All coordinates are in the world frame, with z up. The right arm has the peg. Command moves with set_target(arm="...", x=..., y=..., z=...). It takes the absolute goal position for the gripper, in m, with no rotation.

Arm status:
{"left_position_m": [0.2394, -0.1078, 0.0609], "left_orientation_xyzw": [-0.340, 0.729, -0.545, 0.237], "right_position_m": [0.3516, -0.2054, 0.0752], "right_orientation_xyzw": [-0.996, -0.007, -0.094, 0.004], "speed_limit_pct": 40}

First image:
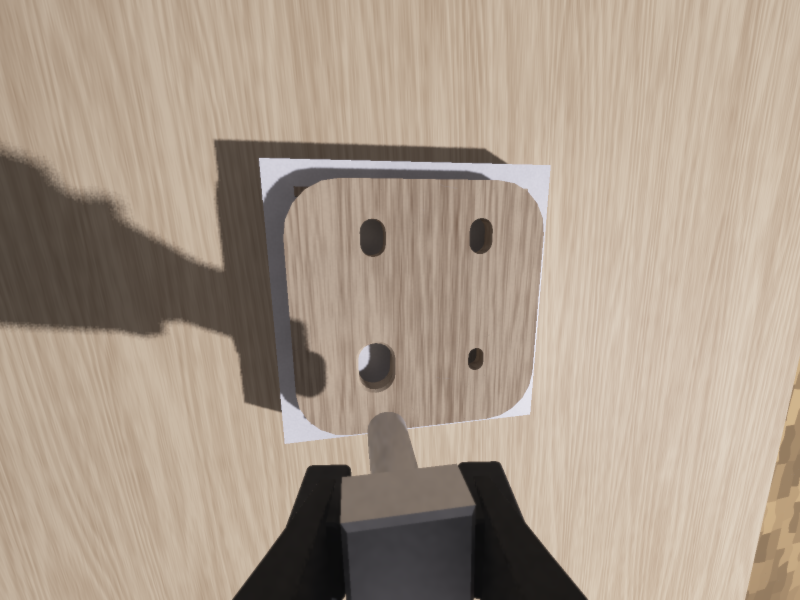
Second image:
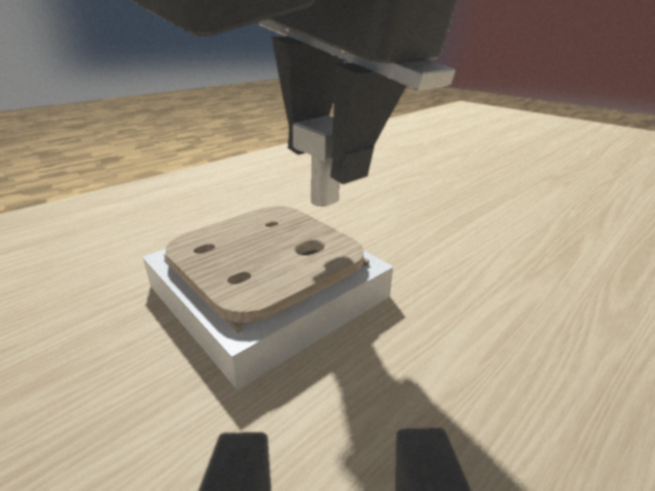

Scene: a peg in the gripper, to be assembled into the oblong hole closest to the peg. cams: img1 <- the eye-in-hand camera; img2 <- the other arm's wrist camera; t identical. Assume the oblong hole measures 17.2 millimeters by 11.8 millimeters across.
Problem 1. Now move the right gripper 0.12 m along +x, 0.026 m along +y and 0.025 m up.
set_target(arm="right", x=0.4716, y=-0.1794, z=0.1002)
